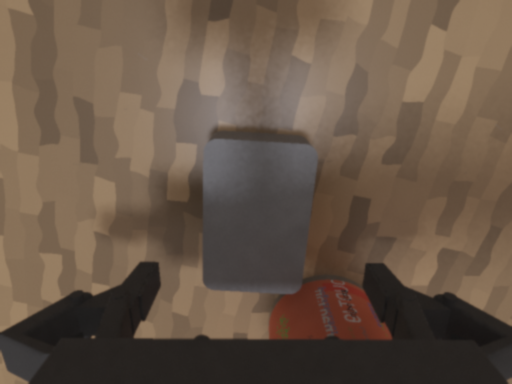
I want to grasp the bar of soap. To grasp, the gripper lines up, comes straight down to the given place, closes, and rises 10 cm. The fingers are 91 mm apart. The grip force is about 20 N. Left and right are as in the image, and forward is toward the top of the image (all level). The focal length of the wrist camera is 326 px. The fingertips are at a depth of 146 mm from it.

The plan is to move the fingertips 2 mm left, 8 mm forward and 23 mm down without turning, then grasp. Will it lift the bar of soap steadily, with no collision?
Yes
